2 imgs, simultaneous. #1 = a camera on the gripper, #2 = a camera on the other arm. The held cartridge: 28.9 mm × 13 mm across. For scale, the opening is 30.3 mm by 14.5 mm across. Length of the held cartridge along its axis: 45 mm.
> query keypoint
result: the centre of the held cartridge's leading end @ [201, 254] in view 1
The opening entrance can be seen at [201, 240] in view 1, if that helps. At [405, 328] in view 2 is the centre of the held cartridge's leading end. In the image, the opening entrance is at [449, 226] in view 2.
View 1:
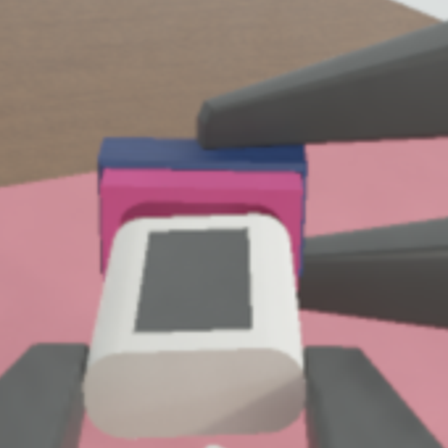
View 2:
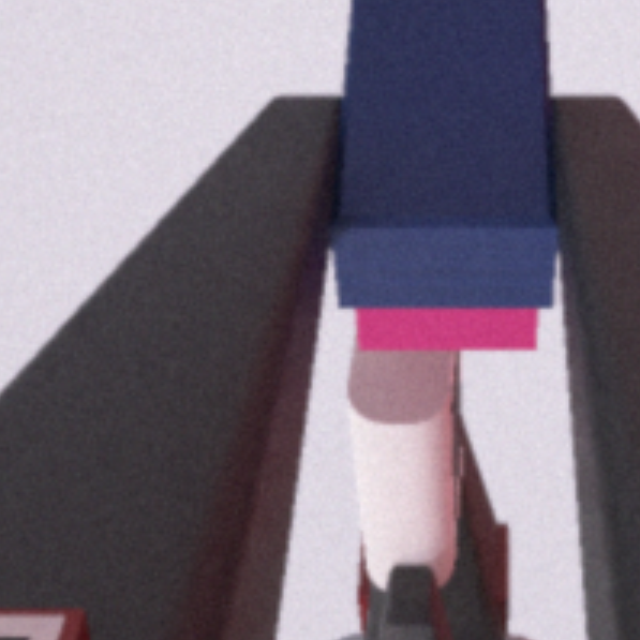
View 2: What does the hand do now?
Roll the held cartridge 3 degrees clockwise, as seen from its back end. Shift the held cartridge 6 mm right. Then slide it straight in.
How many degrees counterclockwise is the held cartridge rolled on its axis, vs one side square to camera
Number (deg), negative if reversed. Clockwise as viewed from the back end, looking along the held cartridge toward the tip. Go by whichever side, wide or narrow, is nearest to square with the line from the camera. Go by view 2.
8
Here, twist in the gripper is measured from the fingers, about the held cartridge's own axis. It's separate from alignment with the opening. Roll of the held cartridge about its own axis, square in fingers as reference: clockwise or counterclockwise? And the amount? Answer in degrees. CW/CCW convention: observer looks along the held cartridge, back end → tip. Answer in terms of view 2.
3 degrees counterclockwise
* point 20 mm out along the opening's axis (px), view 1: [198, 287]
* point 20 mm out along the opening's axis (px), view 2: [452, 324]
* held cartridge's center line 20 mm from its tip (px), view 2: [410, 413]
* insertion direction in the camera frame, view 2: [0.00, -0.71, -0.70]
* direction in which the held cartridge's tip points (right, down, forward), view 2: [0.00, -0.71, -0.70]
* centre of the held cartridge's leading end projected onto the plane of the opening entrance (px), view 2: [399, 229]
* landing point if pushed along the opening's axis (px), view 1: [203, 208]
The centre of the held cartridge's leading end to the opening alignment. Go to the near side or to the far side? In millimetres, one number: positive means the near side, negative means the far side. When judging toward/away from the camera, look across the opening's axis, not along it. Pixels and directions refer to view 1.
-6
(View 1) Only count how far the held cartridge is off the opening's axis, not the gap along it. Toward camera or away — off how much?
6 mm toward the camera.
